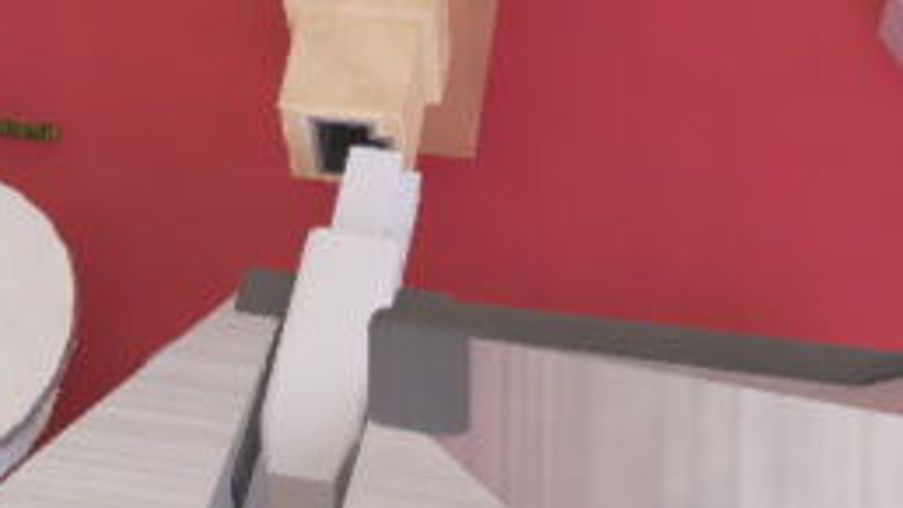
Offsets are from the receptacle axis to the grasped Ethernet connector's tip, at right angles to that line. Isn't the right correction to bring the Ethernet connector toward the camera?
No
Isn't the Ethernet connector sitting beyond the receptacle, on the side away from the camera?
No
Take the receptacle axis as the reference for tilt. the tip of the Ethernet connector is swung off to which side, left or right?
right
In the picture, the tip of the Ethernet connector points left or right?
right
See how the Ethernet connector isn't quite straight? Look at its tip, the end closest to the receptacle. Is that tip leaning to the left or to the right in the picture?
Right
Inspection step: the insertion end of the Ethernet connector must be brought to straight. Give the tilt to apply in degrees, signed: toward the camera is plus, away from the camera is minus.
9°
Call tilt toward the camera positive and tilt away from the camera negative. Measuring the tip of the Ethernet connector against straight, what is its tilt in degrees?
-9°
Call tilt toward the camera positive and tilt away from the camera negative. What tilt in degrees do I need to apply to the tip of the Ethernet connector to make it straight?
+9°
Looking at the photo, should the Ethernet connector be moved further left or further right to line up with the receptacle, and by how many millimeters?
Further left, 4.9 mm
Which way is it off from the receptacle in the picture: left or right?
Right
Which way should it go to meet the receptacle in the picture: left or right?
Left
